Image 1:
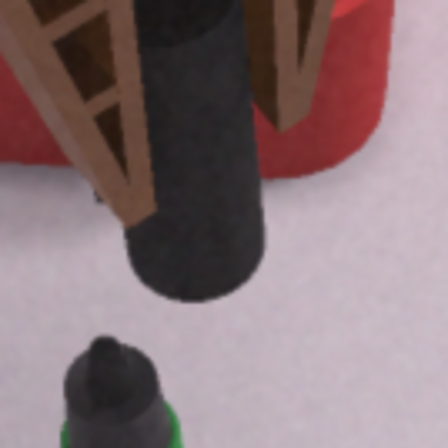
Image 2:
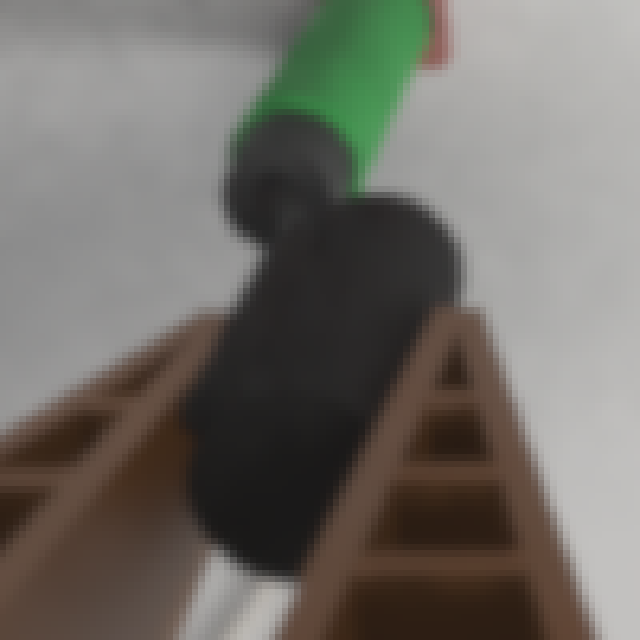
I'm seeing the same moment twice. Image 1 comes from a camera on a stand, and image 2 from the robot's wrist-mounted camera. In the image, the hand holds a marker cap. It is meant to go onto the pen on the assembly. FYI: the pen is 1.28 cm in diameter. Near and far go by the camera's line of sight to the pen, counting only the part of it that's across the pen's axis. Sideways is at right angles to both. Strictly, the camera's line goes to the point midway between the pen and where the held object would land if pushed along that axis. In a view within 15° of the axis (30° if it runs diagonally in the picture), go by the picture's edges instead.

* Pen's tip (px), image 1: (104, 348)
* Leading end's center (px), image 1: (196, 244)
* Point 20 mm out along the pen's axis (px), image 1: (87, 255)
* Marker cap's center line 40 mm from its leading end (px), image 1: (167, 34)
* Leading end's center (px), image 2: (381, 270)
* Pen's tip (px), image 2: (262, 225)
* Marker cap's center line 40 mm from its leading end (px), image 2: (313, 441)
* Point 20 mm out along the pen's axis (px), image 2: (223, 294)
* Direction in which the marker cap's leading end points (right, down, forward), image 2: [0.00, -0.36, 0.93]
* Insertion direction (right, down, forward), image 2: [-0.01, -0.36, 0.93]
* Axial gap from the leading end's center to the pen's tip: 11.4 mm
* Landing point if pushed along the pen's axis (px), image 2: (395, 232)
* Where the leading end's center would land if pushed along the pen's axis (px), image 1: (203, 297)
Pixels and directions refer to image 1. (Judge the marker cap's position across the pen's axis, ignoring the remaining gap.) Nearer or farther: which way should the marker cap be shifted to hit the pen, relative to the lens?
Nearer
